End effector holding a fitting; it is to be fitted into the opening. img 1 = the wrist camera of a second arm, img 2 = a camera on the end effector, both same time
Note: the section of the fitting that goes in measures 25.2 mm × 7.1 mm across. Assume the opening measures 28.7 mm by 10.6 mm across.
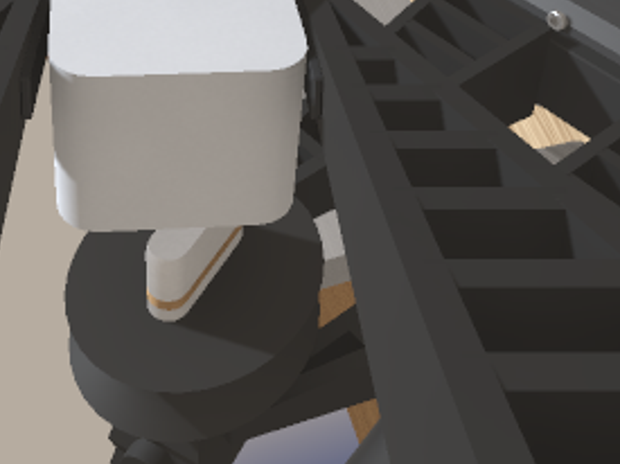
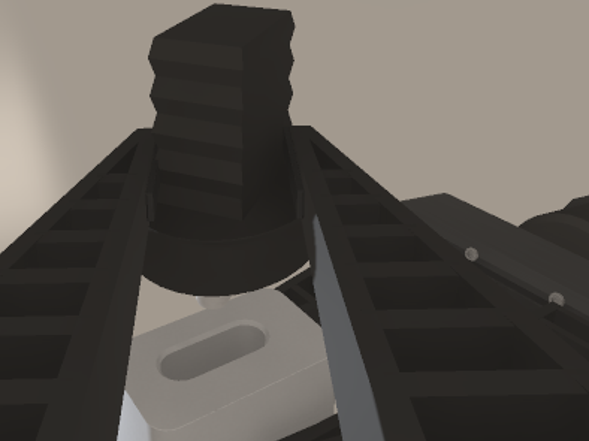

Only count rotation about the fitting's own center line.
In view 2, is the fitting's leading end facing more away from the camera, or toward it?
Away

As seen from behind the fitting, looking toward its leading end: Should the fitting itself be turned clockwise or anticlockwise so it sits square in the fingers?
Anticlockwise

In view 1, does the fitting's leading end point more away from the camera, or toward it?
Toward
